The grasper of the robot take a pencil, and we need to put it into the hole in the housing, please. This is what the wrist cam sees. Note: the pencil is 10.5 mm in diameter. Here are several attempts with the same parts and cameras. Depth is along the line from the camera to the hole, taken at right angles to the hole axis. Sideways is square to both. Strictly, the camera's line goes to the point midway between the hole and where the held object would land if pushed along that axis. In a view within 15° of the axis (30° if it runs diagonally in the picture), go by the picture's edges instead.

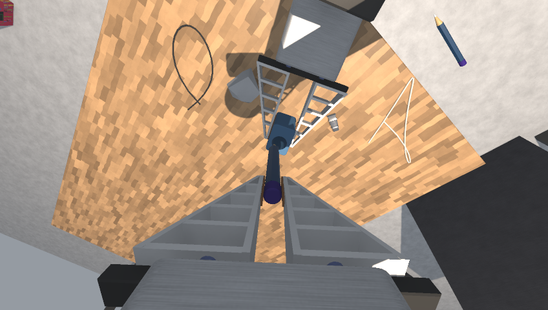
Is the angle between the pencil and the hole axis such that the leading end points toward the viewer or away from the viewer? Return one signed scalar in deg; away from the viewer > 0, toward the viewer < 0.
+15.3

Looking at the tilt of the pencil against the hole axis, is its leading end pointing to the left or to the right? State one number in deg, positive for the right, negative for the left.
-3.1

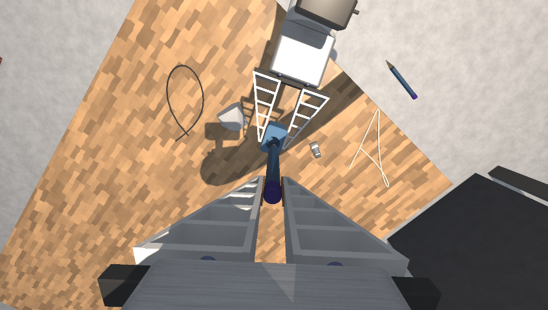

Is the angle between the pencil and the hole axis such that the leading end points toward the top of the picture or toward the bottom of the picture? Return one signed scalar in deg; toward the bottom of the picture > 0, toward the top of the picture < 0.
0.0

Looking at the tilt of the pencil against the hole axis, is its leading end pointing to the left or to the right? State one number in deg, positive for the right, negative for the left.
-0.2

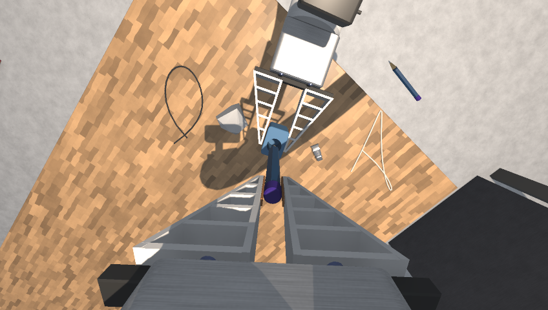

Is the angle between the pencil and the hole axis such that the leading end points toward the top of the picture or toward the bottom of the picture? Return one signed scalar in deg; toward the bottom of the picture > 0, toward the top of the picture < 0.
+0.1

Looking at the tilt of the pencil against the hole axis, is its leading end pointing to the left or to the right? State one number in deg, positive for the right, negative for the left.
0.0

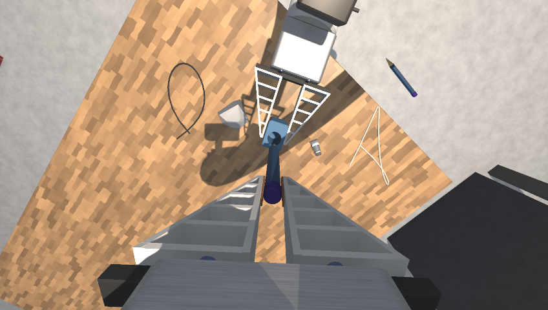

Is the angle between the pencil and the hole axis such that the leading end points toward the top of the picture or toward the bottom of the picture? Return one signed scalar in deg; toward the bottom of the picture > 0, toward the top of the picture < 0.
0.0

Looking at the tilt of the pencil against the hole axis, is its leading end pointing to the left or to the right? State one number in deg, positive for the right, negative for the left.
0.0

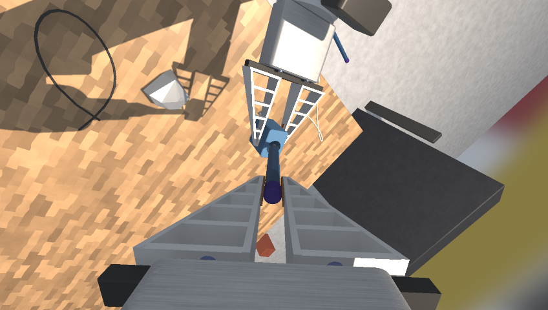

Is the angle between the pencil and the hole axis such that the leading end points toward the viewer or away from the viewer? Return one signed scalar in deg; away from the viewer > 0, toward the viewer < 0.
+28.8

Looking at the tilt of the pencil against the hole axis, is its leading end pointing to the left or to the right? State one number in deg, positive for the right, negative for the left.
+10.5

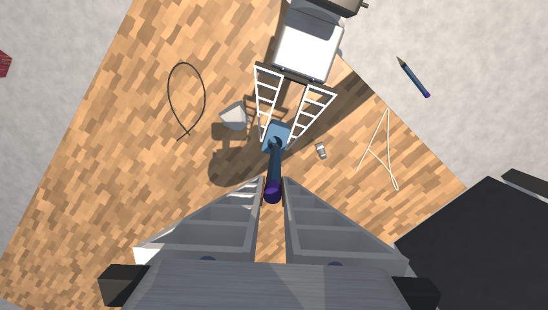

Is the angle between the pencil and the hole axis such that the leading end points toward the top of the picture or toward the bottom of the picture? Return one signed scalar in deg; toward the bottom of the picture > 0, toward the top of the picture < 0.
+0.1

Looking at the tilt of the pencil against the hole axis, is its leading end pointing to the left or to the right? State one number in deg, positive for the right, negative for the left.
+0.1

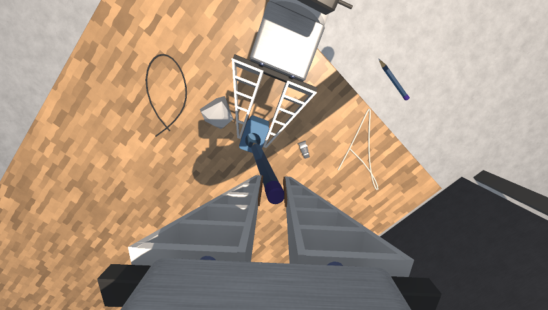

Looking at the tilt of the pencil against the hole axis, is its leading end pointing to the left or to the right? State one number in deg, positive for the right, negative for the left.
-10.4
